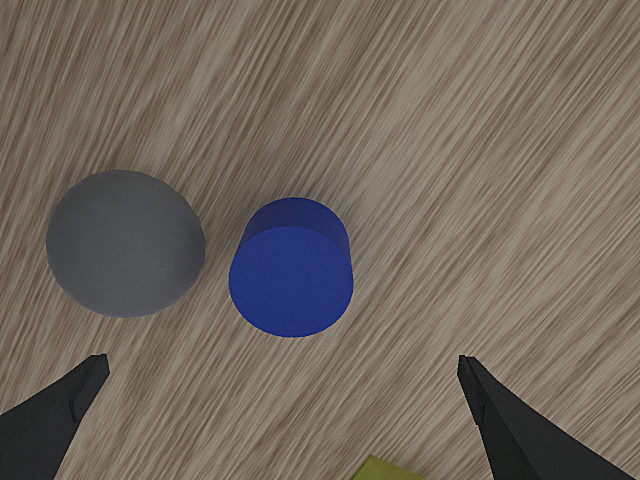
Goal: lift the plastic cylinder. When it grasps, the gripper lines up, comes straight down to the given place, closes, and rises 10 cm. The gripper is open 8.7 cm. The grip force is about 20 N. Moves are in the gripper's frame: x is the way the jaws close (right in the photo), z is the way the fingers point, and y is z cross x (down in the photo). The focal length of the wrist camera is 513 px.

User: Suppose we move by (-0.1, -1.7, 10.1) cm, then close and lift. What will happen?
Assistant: The fingers miss it, and close on air.
